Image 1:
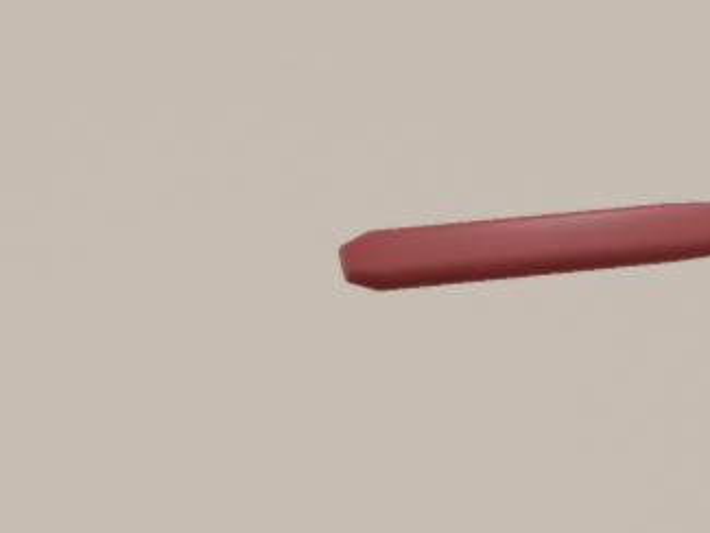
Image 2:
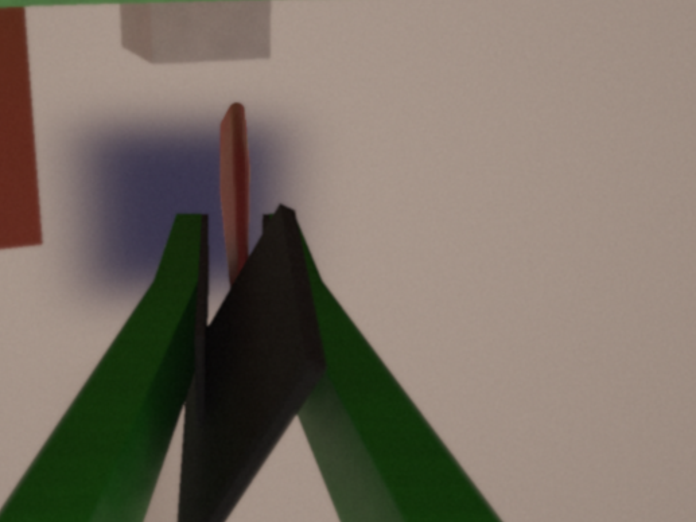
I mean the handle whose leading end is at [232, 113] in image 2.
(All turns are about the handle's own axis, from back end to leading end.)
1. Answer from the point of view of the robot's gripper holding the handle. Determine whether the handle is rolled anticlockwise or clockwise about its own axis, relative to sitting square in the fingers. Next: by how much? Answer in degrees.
Clockwise, 27 deg
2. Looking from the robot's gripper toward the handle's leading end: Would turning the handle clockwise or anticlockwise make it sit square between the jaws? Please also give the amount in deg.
Anticlockwise, 27 deg
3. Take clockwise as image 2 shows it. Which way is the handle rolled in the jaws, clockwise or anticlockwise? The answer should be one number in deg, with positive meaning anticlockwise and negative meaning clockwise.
-27
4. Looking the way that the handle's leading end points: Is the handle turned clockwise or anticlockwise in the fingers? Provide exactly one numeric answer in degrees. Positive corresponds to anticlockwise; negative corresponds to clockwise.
-27
